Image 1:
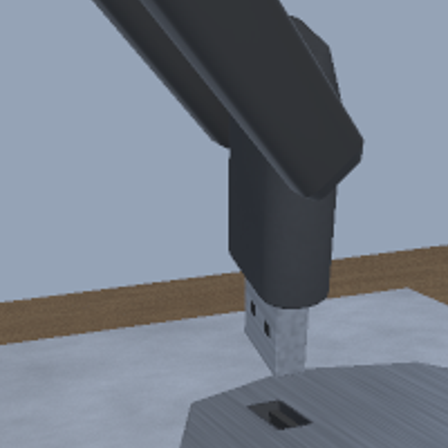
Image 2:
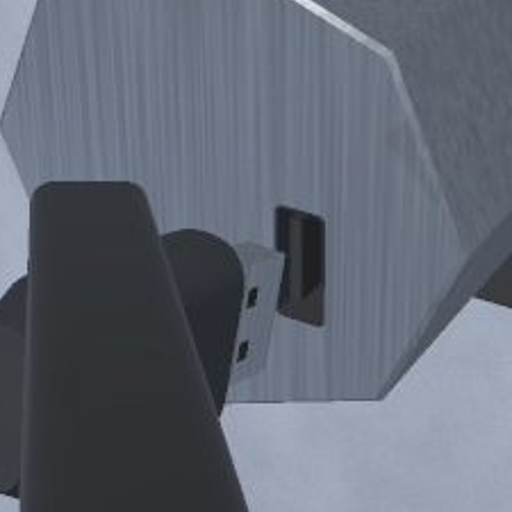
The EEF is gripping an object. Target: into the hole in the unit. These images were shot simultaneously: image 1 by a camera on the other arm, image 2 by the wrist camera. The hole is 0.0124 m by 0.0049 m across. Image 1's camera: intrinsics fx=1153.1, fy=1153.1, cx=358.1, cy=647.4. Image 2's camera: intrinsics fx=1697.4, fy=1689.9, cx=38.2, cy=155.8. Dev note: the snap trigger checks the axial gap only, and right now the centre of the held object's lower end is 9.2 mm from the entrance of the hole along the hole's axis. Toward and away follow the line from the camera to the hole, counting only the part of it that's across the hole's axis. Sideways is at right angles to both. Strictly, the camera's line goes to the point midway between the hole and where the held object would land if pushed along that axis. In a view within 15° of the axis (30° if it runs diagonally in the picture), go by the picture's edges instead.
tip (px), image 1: (273, 352)
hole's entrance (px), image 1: (279, 414)
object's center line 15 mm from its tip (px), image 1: (278, 252)
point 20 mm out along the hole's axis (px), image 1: (267, 271)
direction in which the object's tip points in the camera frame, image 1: [-0.09, 0.68, 0.72]
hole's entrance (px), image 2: (299, 266)
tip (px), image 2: (255, 305)
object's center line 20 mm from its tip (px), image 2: (145, 349)
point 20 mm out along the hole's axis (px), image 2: (193, 368)
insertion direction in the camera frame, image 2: [0.59, -0.42, 0.69]
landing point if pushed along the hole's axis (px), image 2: (302, 261)
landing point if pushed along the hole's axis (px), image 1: (279, 416)
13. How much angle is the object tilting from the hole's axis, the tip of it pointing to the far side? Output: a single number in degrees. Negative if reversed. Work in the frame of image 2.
16
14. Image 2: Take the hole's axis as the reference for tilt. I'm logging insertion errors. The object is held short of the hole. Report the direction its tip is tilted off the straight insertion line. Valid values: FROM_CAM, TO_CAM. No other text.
FROM_CAM
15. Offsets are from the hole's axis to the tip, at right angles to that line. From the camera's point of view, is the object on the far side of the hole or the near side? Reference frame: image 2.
The near side
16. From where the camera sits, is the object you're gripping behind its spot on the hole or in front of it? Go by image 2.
In front
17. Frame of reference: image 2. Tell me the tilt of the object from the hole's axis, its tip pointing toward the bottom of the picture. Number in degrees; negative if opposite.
11
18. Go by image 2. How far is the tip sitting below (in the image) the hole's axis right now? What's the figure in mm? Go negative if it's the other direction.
-0.2
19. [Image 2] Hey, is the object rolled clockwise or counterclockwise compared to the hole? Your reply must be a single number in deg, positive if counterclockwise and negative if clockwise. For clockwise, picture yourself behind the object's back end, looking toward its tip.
-1
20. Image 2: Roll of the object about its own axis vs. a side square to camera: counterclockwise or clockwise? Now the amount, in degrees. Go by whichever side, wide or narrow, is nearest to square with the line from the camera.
clockwise, 36°
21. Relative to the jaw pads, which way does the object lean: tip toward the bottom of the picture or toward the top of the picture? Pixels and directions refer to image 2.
down
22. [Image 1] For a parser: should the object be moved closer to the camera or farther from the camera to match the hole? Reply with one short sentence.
It should be moved farther from the camera.
